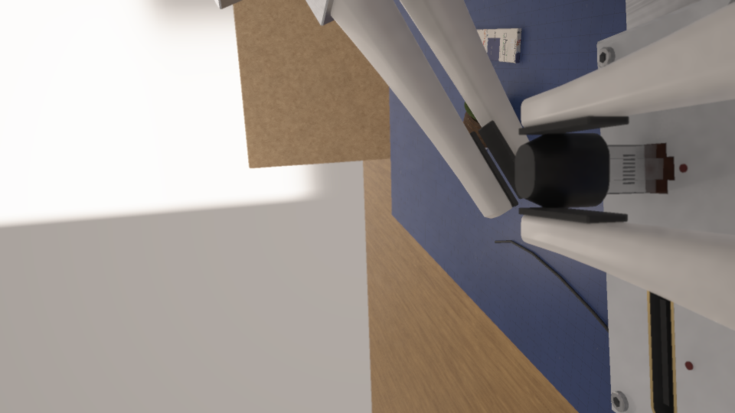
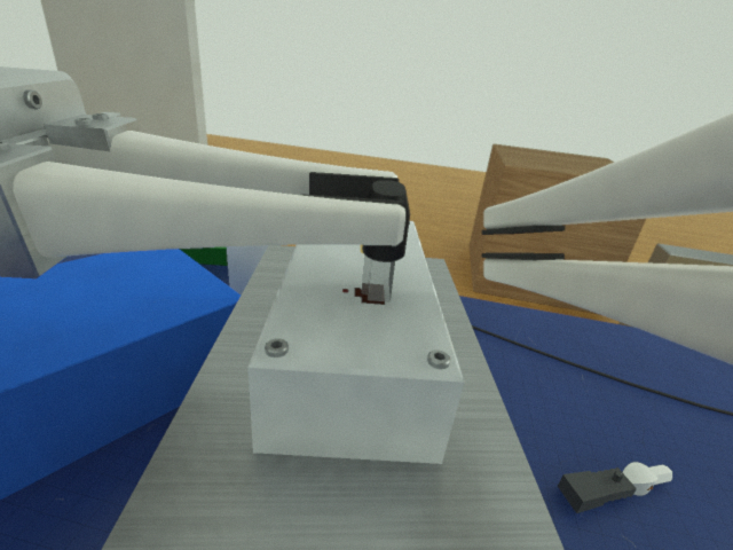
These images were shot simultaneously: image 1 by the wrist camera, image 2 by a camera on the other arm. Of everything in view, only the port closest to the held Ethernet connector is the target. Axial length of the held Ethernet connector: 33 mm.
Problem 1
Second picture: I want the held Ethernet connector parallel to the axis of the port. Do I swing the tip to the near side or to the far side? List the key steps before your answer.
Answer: If it were straight, the held Ethernet connector would be seen about 60° from end-on
It's seen about 56° from end-on
Its rear end leans 60 - 56 = 4° to the near side, so its tip points to the far side
=> Near side
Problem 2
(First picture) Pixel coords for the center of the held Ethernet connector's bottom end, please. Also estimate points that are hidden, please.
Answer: (646, 169)
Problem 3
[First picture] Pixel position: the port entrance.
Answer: (655, 168)
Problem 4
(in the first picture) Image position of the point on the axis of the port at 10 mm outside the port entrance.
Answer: (619, 171)
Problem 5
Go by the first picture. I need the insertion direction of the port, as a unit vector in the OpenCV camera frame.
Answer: [0.98, -0.09, 0.20]
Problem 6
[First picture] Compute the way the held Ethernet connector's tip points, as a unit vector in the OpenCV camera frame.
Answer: [0.97, -0.03, 0.23]
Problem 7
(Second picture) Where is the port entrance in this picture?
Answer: (372, 293)
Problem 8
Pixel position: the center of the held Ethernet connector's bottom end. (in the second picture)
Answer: (378, 290)
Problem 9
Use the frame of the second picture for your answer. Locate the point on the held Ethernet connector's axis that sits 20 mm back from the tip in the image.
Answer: (384, 232)
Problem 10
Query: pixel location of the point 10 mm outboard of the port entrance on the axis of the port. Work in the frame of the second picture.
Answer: (376, 265)
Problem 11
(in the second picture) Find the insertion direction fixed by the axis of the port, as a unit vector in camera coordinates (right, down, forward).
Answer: [-0.09, 0.88, 0.46]
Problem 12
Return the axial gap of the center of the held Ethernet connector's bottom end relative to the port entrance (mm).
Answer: 1.1
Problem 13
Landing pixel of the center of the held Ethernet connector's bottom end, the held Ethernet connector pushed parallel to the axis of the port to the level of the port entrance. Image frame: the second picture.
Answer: (378, 293)
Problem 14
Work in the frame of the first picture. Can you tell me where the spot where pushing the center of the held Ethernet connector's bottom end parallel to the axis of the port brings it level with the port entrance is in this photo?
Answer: (650, 168)
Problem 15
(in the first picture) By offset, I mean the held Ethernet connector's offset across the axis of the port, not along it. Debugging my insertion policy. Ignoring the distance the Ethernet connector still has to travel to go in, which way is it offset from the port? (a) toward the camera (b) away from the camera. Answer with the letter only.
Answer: b
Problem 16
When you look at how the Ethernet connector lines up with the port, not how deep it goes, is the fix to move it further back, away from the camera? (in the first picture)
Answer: No
